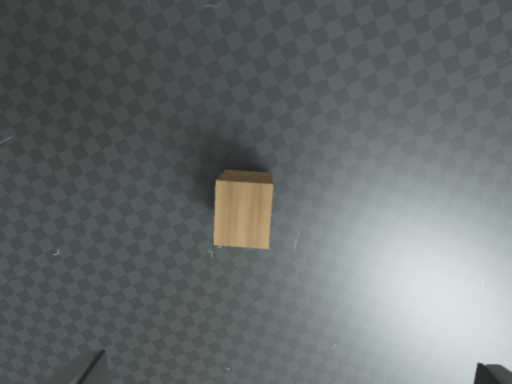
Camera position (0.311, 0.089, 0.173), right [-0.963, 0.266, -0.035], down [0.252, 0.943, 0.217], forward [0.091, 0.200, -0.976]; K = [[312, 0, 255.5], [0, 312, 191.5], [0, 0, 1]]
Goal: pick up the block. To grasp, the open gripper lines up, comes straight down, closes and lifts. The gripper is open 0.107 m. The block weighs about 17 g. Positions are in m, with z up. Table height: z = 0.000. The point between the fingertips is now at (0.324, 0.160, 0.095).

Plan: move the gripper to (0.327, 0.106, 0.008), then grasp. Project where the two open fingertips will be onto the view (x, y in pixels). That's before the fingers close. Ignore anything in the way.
(147, 161) and (348, 164)

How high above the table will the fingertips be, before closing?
0.008 m

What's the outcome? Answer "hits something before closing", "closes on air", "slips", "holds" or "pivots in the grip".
holds

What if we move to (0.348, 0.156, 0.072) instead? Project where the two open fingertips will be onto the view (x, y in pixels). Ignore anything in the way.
(74, 326) and (362, 334)

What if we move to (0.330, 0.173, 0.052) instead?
(152, 319) and (397, 327)

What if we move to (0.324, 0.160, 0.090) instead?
(115, 355) and (463, 367)
